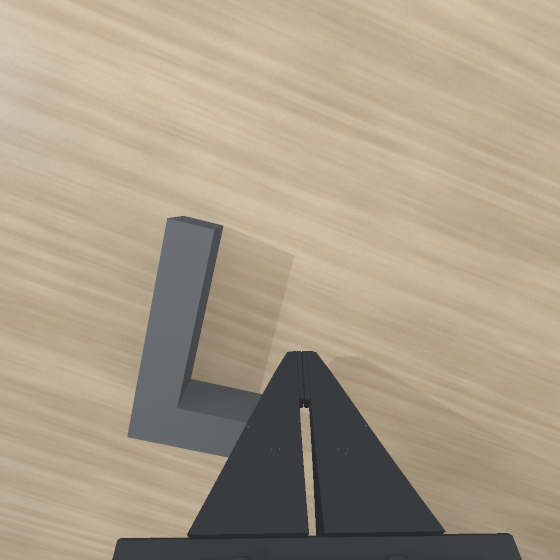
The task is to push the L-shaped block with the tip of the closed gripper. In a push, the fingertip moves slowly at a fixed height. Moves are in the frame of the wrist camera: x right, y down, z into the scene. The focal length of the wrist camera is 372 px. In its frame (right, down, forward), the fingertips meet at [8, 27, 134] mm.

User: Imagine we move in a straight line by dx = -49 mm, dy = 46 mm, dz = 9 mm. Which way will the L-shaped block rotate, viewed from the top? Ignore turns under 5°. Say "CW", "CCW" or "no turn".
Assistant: CW

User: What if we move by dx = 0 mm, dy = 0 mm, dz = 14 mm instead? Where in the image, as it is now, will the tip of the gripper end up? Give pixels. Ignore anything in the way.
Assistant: [299, 347]
